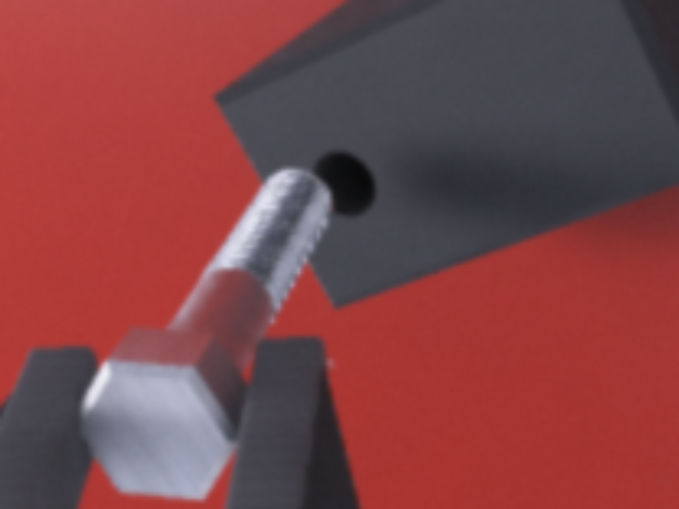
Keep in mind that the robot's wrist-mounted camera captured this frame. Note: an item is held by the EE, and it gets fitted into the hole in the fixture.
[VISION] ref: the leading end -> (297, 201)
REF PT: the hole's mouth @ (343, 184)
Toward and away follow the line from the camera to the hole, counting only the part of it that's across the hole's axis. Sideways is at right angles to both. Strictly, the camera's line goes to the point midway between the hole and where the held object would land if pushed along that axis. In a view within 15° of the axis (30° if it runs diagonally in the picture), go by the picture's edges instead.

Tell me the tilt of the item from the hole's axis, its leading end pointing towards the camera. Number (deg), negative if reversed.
-12.5
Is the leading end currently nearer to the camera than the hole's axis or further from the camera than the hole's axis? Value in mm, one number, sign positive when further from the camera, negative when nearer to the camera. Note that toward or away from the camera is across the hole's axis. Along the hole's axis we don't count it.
-2
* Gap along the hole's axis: 12 mm
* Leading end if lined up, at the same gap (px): (299, 225)
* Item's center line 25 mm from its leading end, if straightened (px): (183, 304)
